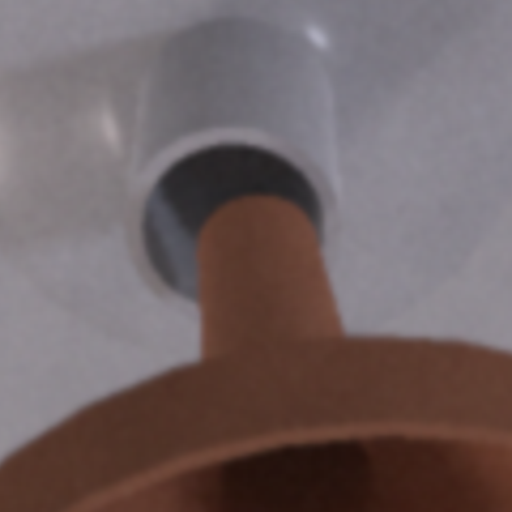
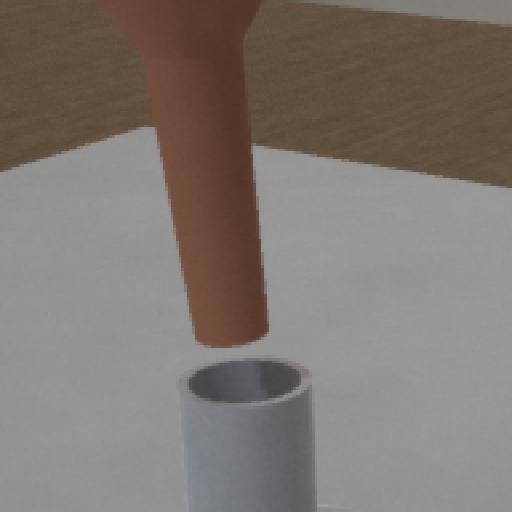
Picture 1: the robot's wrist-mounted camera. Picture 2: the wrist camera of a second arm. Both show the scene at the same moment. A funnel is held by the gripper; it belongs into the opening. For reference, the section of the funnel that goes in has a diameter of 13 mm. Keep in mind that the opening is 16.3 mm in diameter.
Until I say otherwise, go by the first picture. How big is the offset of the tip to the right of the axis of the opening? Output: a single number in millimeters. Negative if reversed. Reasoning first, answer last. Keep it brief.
Tip at [257, 250], opening at [233, 228]
Gap along the axis ≈ 8.2 mm
Pushed straight in, it lands at [257, 212]
Its miss has a component of 24.3 px to the right
Scale that way ≈ 11.32 px/mm
Offset = 24.3 / 11.32 = 2.1 mm
Final answer: 2.1
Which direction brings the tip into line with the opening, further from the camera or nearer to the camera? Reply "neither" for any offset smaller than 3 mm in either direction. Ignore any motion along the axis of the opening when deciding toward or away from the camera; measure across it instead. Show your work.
The first picture: tip at [257, 250], opening at [233, 228]
The second picture: tip at [232, 332], opening at [244, 380]
Let g be the gap along the axis, d the offset away from the first picture's camera, and s the offset to the right in the first picture
s ≈ 2.1 mm
In the first picture it looks 1.9 mm out along the axis: 0.4 g + 0.91 d - 0.01 s = 1.9
In the second picture it looks 6.8 mm out along the axis: 0.93 g + 0.34 d - 0.15 s = 6.8
Solving: g = 8.2 mm, d = -1.5 mm
Final answer: neither
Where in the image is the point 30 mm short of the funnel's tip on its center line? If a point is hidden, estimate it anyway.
[285, 420]
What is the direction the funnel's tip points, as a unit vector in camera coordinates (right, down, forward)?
[-0.05, -0.32, 0.94]
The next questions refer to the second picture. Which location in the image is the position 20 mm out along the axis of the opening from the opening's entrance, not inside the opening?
[236, 246]
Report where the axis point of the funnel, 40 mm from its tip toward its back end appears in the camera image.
[191, 45]
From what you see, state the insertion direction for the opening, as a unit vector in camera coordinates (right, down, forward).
[0.02, 0.90, 0.43]
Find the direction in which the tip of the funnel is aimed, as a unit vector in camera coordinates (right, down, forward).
[0.08, 0.89, 0.45]
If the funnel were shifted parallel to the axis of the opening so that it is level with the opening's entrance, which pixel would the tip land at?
[235, 387]
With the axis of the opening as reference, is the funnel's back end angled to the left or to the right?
left
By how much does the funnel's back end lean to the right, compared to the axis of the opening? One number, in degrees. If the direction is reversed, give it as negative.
-4
